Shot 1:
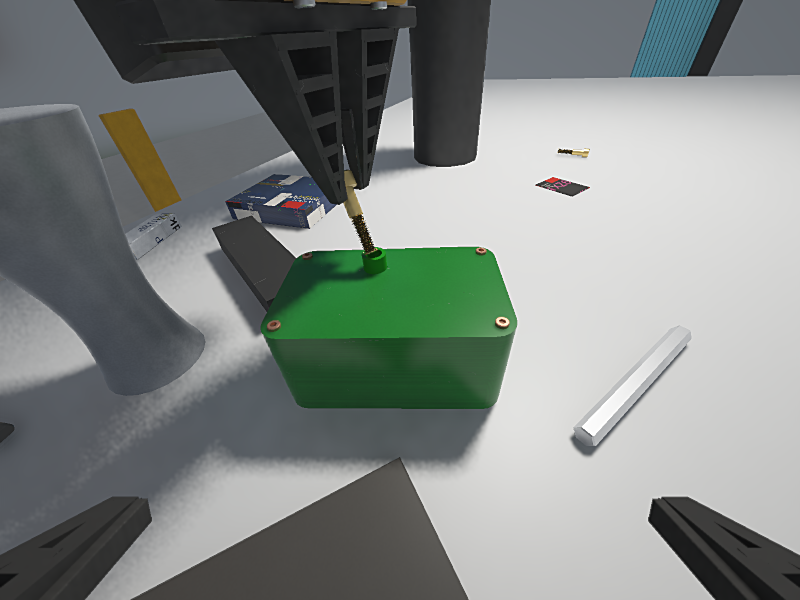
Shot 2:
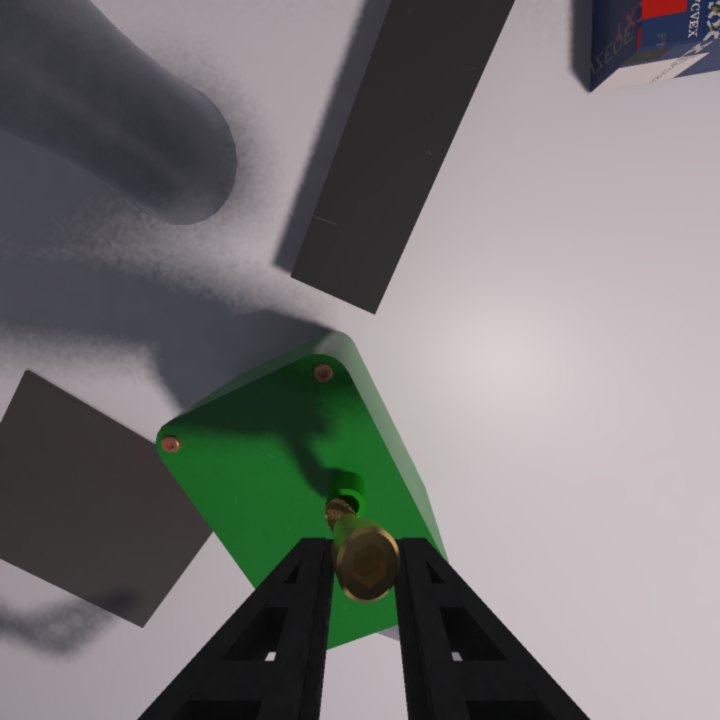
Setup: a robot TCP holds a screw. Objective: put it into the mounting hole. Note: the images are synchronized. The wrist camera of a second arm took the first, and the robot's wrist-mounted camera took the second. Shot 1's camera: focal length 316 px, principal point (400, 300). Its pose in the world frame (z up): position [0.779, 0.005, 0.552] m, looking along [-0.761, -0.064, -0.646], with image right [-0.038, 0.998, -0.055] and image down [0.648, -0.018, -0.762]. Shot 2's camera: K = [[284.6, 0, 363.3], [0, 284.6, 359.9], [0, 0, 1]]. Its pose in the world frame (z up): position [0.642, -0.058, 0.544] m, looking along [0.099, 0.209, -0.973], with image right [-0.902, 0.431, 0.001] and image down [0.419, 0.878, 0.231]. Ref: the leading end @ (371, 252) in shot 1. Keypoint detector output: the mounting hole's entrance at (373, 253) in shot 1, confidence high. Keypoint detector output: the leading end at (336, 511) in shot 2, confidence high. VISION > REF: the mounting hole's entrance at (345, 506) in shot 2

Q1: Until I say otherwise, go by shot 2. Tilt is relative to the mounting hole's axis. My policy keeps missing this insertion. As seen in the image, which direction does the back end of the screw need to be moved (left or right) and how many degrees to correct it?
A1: Left, 10 degrees
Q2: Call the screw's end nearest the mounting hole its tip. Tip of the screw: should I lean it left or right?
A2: Right.
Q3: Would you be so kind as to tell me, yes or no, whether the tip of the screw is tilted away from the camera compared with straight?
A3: Yes
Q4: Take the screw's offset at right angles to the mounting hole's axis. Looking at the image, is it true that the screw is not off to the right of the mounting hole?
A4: Yes
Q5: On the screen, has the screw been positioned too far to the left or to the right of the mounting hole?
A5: It has been positioned too far to the left.
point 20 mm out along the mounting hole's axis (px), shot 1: (367, 206)
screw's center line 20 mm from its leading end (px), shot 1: (351, 203)
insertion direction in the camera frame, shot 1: [0.06, 0.76, 0.65]
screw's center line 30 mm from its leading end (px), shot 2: (367, 560)
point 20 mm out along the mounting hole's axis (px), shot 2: (338, 587)
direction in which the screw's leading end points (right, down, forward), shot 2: [-0.23, 0.26, 0.94]
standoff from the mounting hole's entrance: 1.6 mm
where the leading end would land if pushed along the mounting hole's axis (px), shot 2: (337, 506)
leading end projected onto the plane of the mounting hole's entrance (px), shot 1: (371, 255)
